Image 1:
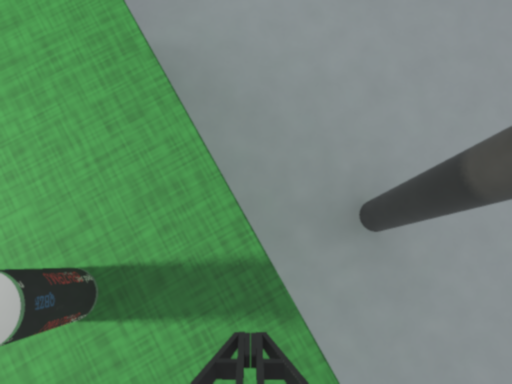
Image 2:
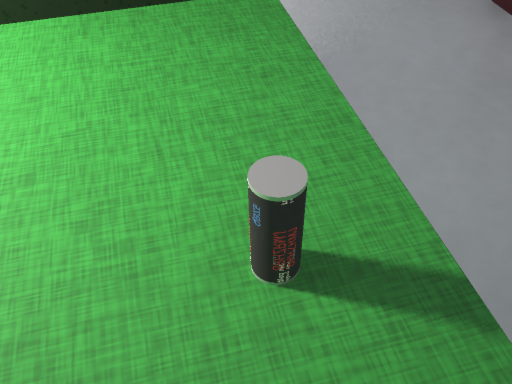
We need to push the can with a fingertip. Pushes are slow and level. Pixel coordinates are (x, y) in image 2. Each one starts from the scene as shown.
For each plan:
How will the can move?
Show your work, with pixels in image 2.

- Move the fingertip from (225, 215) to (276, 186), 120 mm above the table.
Center of mass: (276, 224)
The push is 120 mm up, and the edge of the base is 26 mm past the center of mass.
Tipping takes table friction over about 0.2, and most tables have more.
Answer: It starts to tip over.

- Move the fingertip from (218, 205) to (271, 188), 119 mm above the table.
Center of mass: (276, 224)
The push is 119 mm up, and the edge of the base is 26 mm past the center of mass.
Tipping takes table friction over about 0.2, and most tables have more.
Answer: It starts to tip over.
